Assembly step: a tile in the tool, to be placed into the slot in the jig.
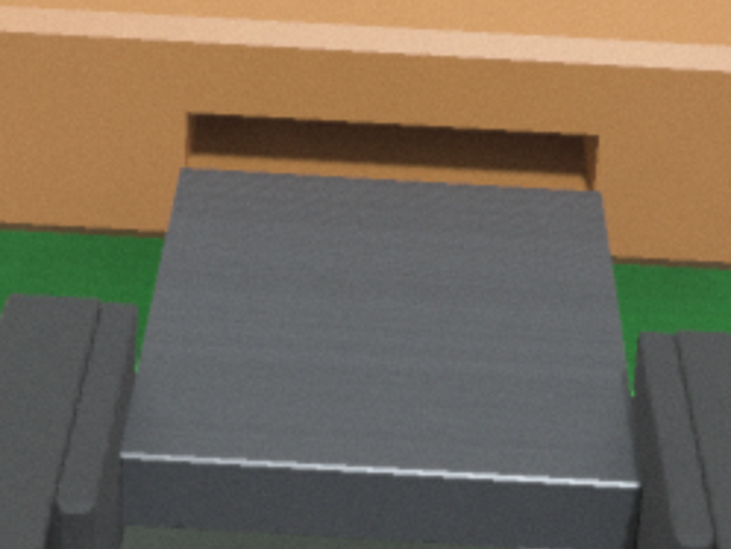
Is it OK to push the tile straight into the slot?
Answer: Yes. It's lined up and straight, so guide it straight in.
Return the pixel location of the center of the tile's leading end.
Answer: [389, 208]
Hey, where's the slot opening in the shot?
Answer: [390, 157]
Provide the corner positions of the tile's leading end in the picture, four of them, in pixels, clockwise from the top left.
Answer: [180, 166], [601, 190], [595, 250], [179, 226]
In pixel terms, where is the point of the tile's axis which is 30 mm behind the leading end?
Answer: [382, 426]
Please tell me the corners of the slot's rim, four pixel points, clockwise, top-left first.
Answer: [186, 112], [599, 135], [593, 202], [184, 180]
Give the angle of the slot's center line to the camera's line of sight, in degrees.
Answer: 26°
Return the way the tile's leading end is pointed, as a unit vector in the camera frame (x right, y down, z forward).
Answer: [0.02, -0.34, 0.94]
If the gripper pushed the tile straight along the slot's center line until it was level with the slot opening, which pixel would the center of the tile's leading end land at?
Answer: [390, 157]
